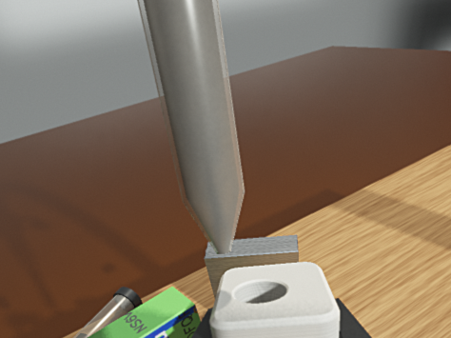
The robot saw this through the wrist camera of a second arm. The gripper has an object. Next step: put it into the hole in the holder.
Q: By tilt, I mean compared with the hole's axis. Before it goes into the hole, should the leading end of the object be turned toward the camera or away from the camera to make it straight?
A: away
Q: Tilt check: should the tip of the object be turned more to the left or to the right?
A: left
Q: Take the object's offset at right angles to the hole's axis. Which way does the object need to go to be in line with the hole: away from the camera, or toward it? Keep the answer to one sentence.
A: It needs to go away from the camera.
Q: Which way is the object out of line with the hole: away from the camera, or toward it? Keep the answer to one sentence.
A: It is out of line toward the camera.
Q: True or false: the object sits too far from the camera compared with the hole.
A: False
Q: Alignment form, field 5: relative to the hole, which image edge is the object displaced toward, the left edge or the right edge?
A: Left edge
